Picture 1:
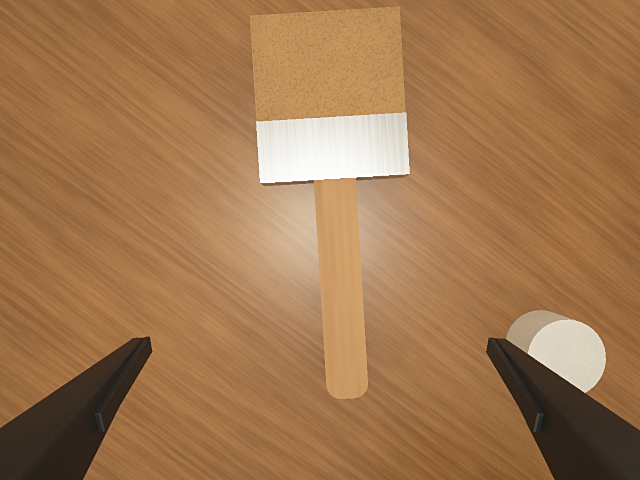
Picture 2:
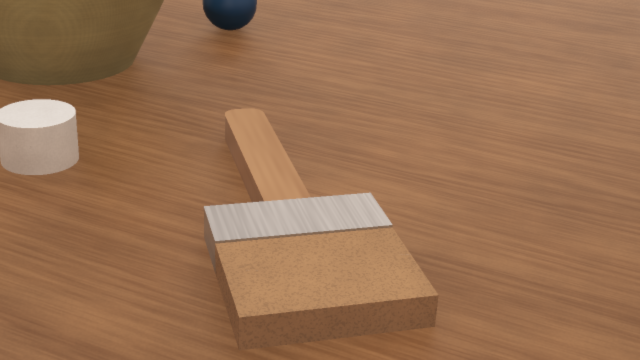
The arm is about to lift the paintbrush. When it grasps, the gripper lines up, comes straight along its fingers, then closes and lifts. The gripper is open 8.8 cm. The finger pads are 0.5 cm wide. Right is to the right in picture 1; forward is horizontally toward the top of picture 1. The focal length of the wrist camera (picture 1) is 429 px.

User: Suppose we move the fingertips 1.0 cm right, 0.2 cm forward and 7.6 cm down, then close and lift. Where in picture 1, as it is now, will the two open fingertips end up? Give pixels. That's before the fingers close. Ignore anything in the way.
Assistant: (242, 293) and (442, 294)

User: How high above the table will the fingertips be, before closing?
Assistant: 0.7 cm

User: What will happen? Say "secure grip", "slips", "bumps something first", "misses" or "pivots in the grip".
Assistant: secure grip
